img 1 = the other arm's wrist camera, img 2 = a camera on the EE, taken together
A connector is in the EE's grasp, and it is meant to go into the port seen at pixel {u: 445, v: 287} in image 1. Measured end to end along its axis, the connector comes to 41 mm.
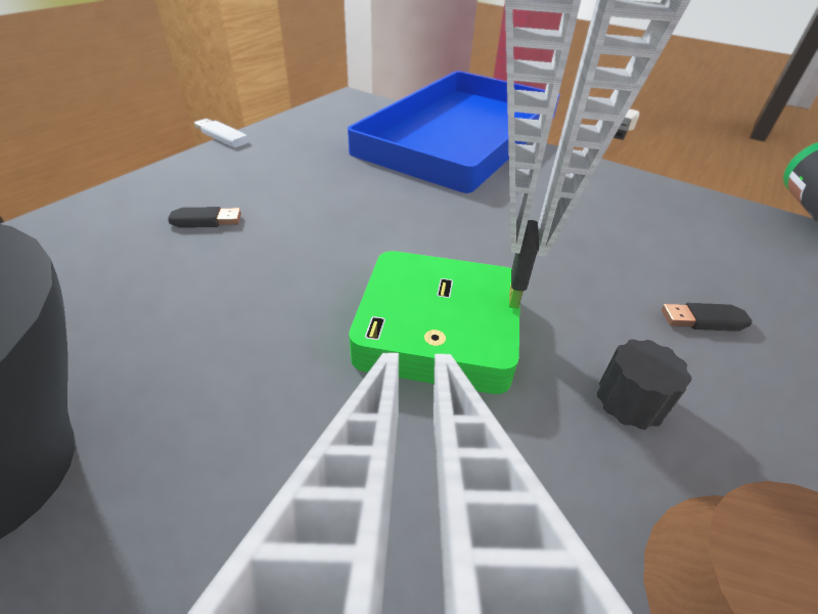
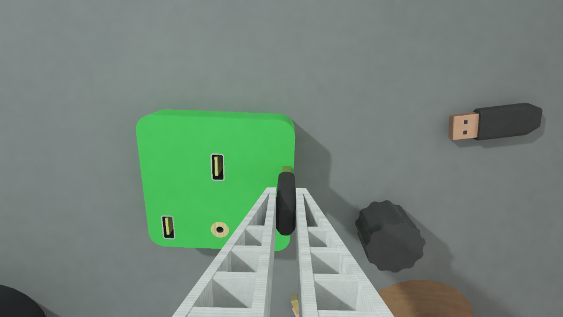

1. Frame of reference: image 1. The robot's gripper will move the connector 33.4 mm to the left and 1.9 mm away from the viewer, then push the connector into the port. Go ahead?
Yes. It's already straight, so go ahead.
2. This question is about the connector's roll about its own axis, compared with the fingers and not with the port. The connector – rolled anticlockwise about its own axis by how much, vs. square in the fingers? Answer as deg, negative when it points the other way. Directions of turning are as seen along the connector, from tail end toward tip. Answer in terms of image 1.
0
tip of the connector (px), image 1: (513, 300)
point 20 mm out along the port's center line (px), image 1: (449, 254)
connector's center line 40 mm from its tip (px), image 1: (532, 228)
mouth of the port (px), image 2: (217, 167)
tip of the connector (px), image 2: (286, 177)
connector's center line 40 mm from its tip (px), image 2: (285, 221)
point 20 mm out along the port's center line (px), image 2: (206, 183)
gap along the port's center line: 1.6 mm
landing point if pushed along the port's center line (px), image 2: (286, 176)
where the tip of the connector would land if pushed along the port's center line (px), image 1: (513, 302)
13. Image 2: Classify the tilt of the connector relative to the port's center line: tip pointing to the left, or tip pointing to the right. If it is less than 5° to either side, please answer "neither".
neither
